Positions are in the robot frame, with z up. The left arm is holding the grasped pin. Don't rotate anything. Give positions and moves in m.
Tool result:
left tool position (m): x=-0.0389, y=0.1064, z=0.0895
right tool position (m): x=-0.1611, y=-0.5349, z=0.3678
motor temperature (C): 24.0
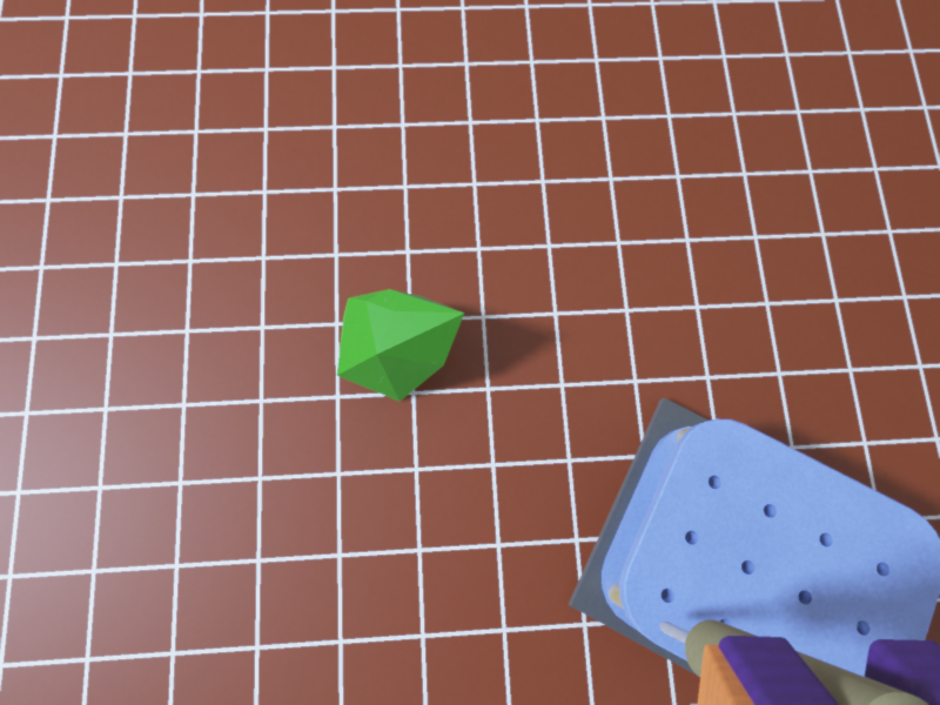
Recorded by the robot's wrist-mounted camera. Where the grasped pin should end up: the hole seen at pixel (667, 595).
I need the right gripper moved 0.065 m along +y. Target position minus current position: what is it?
x=0.0000, y=0.0650, z=0.0000
